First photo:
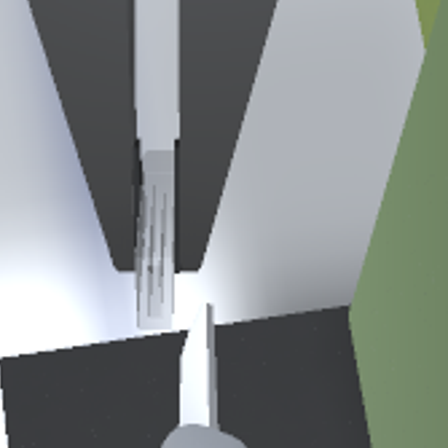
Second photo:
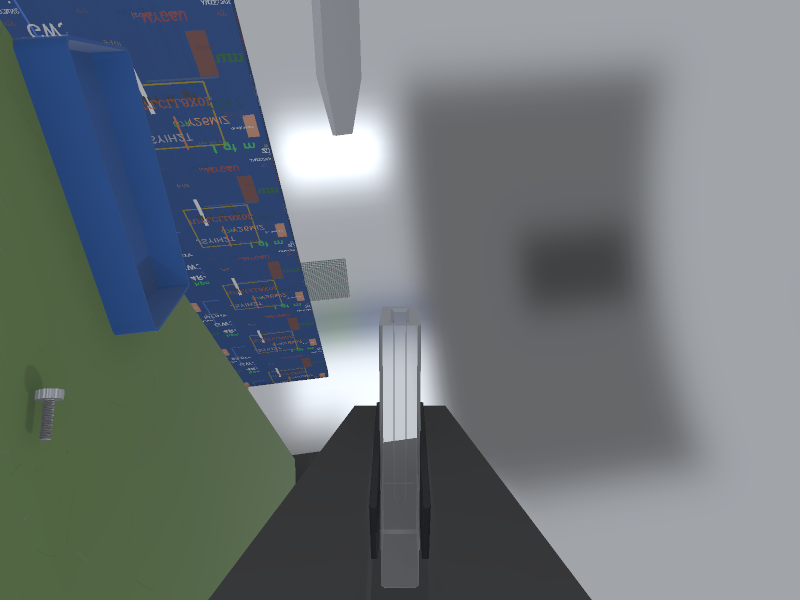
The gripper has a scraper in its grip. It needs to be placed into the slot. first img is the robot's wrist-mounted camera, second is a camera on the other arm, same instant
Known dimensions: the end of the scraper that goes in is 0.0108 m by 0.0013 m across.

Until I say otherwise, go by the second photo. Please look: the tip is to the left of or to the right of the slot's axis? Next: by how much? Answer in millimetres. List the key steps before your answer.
Tip at (342, 134), slot at (399, 315)
Gap along the axis ≈ 31.3 mm
Pushed straight in, it lands at (347, 332)
Its miss has a component of 52.7 px to the left
Scale that way ≈ 5.58 px/mm
Offset = 52.7 / 5.58 = 9.4 mm
Final answer: left, 9.4 mm
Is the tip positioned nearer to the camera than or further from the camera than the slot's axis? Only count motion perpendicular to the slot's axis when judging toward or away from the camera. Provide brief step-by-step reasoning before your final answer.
The second photo: tip at (342, 134), slot at (399, 315)
The first photo: tip at (197, 316), slot at (154, 294)
Let g be the gap along the axis, d the offset away from the second photo's camera, and s the offset to the right in the second photo
s ≈ -9.5 mm
In the second photo it looks 27.7 mm out along the axis: 0.98 g + 0.21 d + 0.01 s = 27.7
In the first photo it looks 3.6 mm out along the axis: 0.5 g + 0.86 d + 0.11 s = 3.6
Solving: g = 31.1 mm, d = -12.7 mm
Final answer: nearer
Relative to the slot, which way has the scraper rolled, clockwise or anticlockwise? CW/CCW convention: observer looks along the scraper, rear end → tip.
clockwise
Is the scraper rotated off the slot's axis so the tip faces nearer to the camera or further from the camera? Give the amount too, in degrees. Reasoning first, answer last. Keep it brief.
If it were straight, the scraper would be seen about 99° from end-on
It's seen about 86° from end-on
Its rear end leans 99 - 86 = 13° nearer to the camera, so its tip points further from the camera
Final answer: further, 13 degrees
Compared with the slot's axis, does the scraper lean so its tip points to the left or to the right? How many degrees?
right, 1 degree
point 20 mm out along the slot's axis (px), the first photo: (151, 345)
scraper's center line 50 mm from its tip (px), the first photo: (197, 426)
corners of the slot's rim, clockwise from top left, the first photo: (148, 268), (159, 268), (160, 319), (149, 319)
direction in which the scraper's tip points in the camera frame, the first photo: [0.02, -0.40, 0.92]
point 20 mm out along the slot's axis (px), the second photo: (399, 209)
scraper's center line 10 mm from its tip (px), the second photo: (339, 61)
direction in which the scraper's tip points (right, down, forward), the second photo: [0.00, 0.92, 0.39]
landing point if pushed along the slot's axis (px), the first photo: (197, 236)
